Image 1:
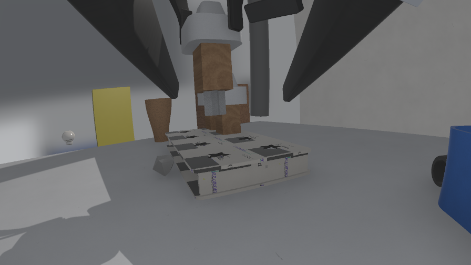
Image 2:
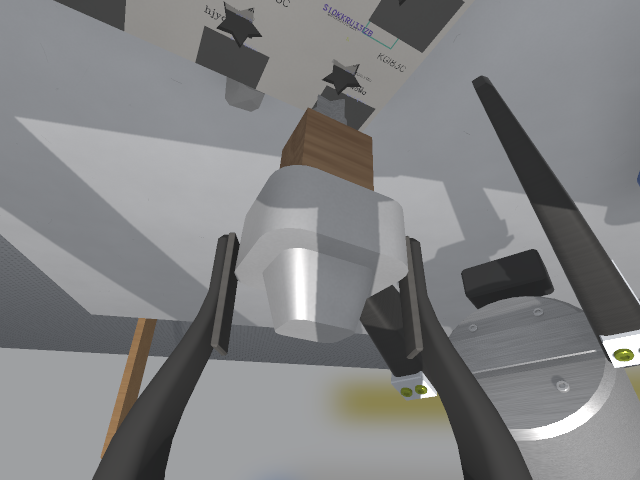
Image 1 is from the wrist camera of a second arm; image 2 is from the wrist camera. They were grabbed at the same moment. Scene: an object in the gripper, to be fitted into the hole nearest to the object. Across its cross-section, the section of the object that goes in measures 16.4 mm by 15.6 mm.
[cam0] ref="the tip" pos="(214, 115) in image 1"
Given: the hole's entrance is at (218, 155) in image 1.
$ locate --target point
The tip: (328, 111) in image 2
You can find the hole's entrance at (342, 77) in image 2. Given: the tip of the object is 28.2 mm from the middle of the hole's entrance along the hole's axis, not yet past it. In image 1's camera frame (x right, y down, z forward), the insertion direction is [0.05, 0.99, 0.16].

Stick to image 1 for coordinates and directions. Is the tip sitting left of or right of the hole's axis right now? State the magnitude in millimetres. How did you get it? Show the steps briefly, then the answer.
Tip at (214, 115), hole at (218, 155)
Gap along the axis ≈ 28.2 mm
Pushed straight in, it lands at (217, 152)
Its miss has a component of 0.8 px left
Scale that way ≈ 1.36 px/mm
Offset = 0.8 / 1.36 = 0.6 mm
Answer: 0.6 mm left
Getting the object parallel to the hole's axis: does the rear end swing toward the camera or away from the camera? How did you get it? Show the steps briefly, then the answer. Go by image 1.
If it were straight, the object would be seen about 86° from end-on
It's seen about 88° from end-on
Its rear end leans 88 - 86 = 2° away from the camera, so its tip points toward the camera
Answer: toward
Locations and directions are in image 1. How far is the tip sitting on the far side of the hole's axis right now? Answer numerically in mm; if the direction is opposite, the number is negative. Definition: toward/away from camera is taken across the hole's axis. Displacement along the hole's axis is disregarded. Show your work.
Image 1: tip at (214, 115), hole at (218, 155)
Image 2: tip at (328, 111), hole at (342, 77)
Let g be the gap along the axis, d the offset away from image 1's camera, and s the offset to the right in image 1
s ≈ -0.6 mm
In image 1 it looks 29.4 mm out along the axis: 0.97 g + 0.25 d = 29.4
In image 2 it looks 11.4 mm out along the axis: 0.58 g - 0.63 d - 0.52 s = 11.4
Solving: g = 28.2 mm, d = 8.3 mm
Answer: 8.3
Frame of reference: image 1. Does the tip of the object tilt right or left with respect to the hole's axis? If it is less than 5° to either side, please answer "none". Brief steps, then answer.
Tip at (214, 115)
50 mm back along its center line: (210, 48)
If it were straight, that would be at (211, 48)
The difference has a component of 0.7 px left
At about 1.35 px/mm, that's 0.7 / 1.35 = 0.5 mm
Its rear end leans asin(0.5 / 50) = 1° that way, so its tip points right
Answer: none
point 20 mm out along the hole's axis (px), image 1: (216, 127)
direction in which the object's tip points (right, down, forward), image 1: [0.07, 0.99, 0.12]
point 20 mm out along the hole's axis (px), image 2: (343, 108)
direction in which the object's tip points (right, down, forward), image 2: [0.05, -0.85, 0.52]
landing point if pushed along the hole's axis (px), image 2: (328, 65)
